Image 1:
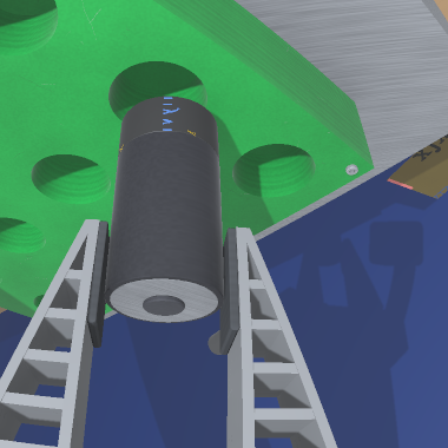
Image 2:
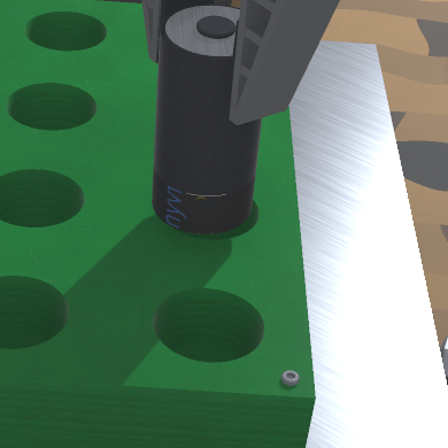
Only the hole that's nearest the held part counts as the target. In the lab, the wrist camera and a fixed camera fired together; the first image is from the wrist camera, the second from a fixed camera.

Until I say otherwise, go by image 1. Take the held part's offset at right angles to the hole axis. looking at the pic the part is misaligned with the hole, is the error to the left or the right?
to the right
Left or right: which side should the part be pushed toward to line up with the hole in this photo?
left
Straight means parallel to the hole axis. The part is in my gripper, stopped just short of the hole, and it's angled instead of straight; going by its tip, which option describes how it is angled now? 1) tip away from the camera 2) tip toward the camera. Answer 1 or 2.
2
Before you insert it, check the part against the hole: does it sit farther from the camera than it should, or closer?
Farther
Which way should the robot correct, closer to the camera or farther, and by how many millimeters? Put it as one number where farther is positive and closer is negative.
-5.6 mm
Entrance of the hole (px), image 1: (157, 99)
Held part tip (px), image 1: (169, 129)
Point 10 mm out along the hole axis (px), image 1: (156, 125)
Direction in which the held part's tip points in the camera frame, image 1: [0.05, -0.85, 0.53]
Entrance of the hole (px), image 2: (209, 209)
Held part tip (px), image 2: (201, 204)
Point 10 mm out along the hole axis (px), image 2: (212, 178)
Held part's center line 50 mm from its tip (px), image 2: (215, 29)
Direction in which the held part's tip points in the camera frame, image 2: [-0.04, 0.73, 0.68]
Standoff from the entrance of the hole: 5.7 mm
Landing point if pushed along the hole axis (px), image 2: (199, 222)
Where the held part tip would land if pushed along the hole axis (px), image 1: (169, 115)
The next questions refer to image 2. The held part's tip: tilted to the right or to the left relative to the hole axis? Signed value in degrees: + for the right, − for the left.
1
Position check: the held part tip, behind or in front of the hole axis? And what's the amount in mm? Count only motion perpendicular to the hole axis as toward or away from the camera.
In front, 6.2 mm
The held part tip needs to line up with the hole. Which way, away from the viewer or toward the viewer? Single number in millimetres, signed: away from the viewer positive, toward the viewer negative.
6.2
